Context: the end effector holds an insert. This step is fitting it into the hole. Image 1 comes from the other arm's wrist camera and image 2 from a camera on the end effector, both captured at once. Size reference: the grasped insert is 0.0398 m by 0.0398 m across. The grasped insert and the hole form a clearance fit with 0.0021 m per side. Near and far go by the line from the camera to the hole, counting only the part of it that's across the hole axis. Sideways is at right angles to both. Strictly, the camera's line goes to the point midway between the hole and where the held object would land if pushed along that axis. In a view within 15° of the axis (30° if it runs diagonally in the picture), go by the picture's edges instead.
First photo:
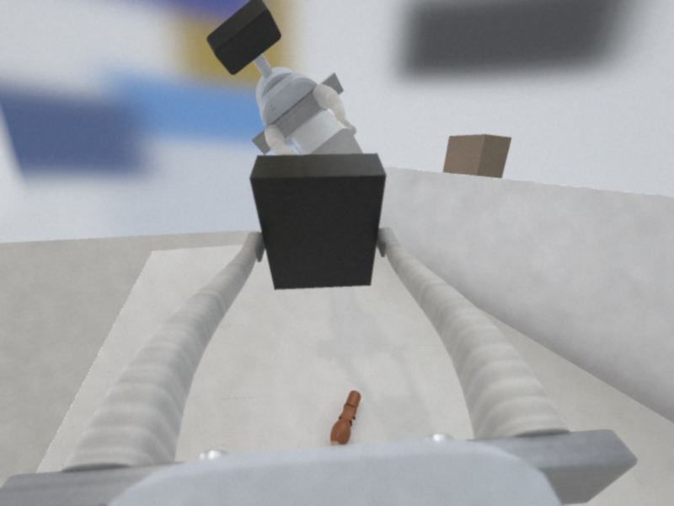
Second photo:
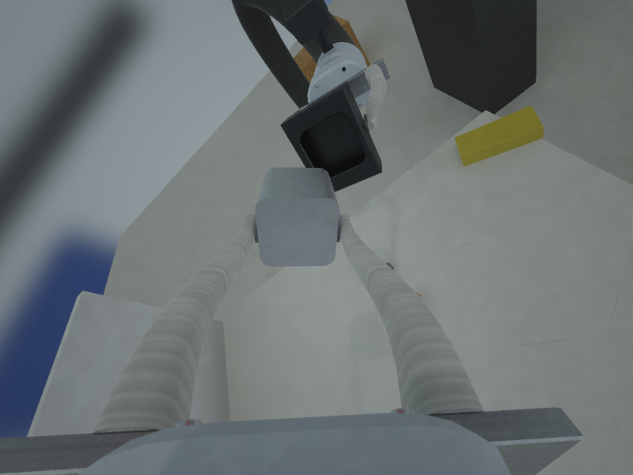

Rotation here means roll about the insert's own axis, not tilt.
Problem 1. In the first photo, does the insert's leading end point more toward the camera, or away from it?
toward
